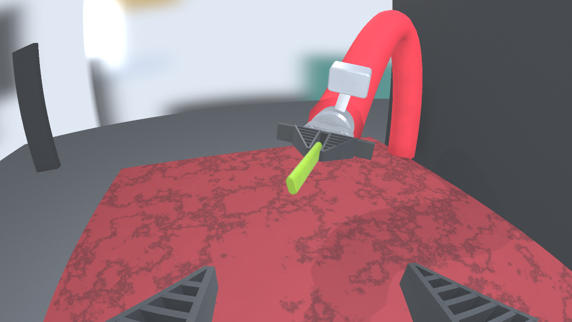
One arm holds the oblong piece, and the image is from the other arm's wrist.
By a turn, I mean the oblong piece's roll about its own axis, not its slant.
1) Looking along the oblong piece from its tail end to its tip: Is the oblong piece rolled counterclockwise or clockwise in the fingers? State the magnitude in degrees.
22° clockwise

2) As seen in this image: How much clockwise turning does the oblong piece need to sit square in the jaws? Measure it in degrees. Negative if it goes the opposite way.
22

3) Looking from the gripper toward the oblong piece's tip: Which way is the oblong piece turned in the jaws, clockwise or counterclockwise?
clockwise

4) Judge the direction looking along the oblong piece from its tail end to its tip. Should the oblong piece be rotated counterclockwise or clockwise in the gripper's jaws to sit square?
counterclockwise
